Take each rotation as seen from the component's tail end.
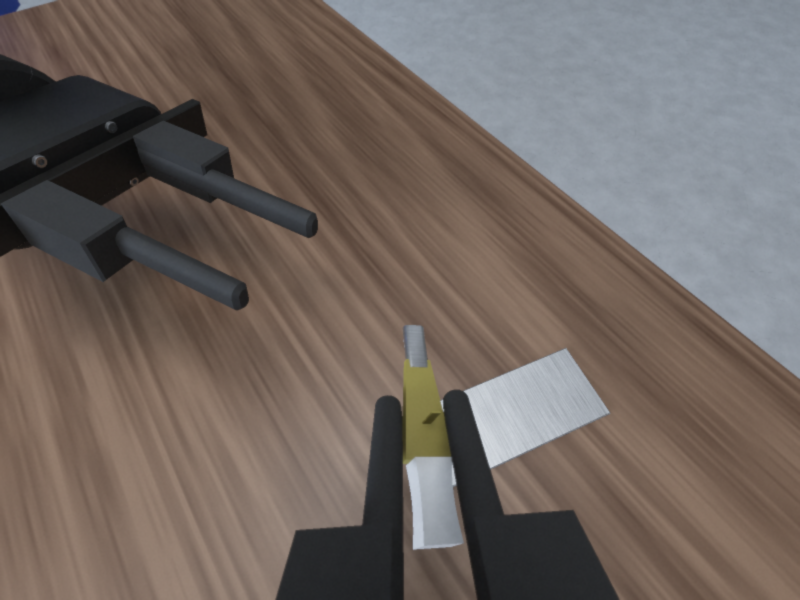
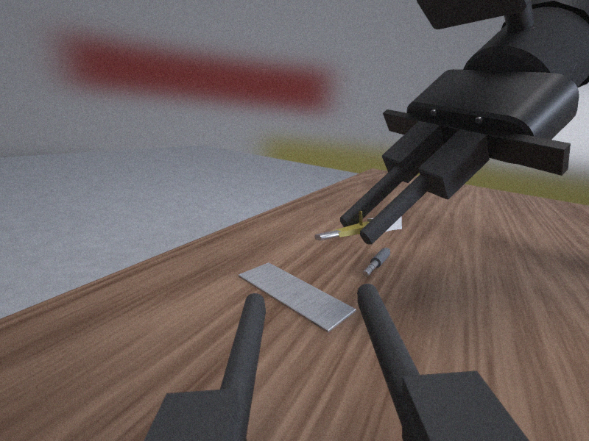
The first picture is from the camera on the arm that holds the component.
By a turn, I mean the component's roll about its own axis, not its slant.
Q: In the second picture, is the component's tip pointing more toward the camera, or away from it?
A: toward
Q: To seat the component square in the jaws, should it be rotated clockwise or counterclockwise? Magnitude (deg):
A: 19° counterclockwise
